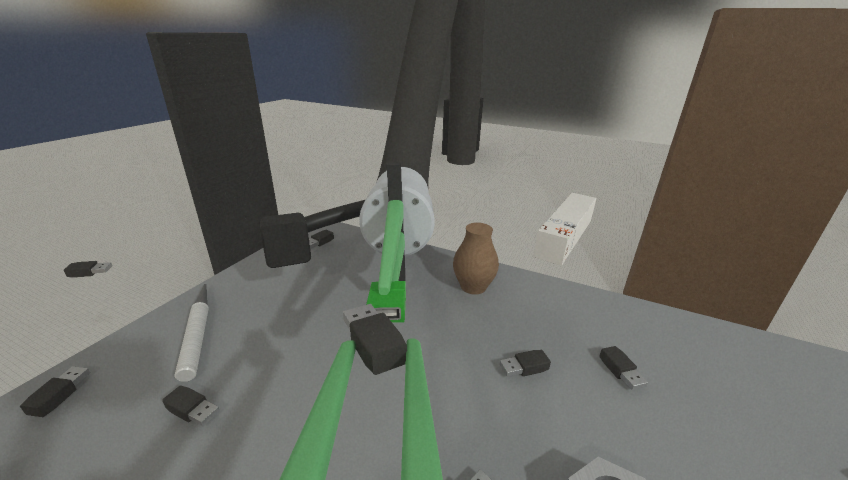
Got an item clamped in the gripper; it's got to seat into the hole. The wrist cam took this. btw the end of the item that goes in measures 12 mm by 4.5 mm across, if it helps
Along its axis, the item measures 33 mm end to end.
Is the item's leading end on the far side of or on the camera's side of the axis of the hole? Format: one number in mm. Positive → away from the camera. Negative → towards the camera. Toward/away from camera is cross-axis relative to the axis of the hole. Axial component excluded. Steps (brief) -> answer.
Tip at (357, 311), hole at (385, 313)
Gap along the axis ≈ 10.9 mm
Pushed straight in, it lands at (361, 298)
Its miss has a component of 10.4 px towards the camera
Scale that way ≈ 2.0 px/mm
Offset = 10.4 / 2.0 = 5.2 mm
Final answer: -5.2
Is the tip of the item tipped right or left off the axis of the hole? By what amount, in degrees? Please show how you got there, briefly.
Tip at (357, 311)
30 mm back along its center line: (386, 353)
If it were straight, that would be at (344, 358)
The difference has a component of 40.0 px right
At about 2.95 px/mm, that's 40.0 / 2.95 = 13.6 mm
Its rear end leans asin(13.6 / 30) = 27° that way, so its tip points left
Final answer: Left, 27°
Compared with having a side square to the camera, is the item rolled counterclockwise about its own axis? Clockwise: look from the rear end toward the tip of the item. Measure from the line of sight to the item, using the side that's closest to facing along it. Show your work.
Across its tip, its midline runs from (343, 315) to (371, 307)
Square to the camera, that would run from (344, 320) to (369, 303)
So it's rolled about 24° clockwise
Final answer: No
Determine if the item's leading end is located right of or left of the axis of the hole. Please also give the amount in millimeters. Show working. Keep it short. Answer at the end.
Tip at (357, 311), hole at (385, 313)
Gap along the axis ≈ 10.9 mm
Pushed straight in, it lands at (361, 298)
Its miss has a component of 26.9 px left
Scale that way ≈ 2.29 px/mm
Offset = 26.9 / 2.29 = 11.7 mm
Final answer: Left, 11.7 mm
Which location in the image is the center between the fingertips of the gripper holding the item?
(381, 344)
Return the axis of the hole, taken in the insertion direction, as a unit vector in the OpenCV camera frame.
[-0.02, -0.35, 0.94]
